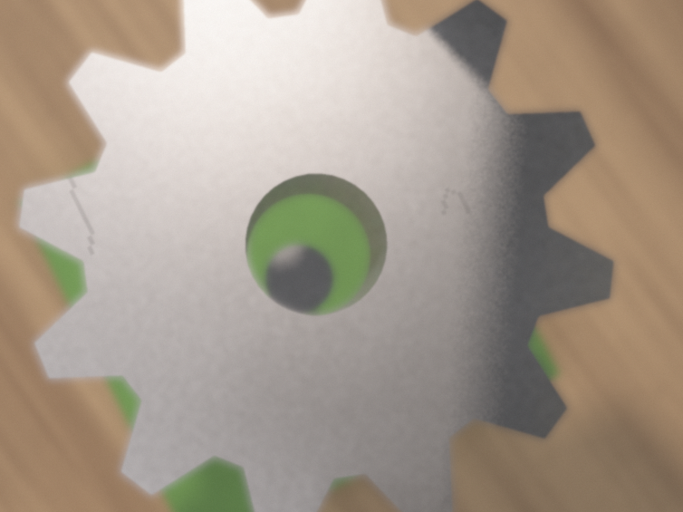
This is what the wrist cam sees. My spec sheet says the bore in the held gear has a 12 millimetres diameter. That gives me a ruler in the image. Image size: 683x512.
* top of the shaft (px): [299, 278]
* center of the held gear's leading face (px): [308, 255]
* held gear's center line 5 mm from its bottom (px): [312, 250]
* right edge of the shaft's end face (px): [333, 278]
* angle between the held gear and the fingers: 30.2°
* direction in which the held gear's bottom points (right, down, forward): [0.00, 0.03, 1.00]
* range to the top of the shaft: 9.8 cm
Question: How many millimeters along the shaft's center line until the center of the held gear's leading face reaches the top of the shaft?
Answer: Can't tell exactly when looking along the axis: about 26 to 37 mm. A side view would settle it.
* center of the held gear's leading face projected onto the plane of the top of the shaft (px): [301, 271]
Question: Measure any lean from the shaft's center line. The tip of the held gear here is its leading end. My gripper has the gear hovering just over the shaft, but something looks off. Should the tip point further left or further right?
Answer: Further right.
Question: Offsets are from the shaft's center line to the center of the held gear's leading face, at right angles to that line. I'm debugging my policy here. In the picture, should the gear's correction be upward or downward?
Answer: Downward
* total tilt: 2.2°
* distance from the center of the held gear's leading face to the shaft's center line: 1.0 mm
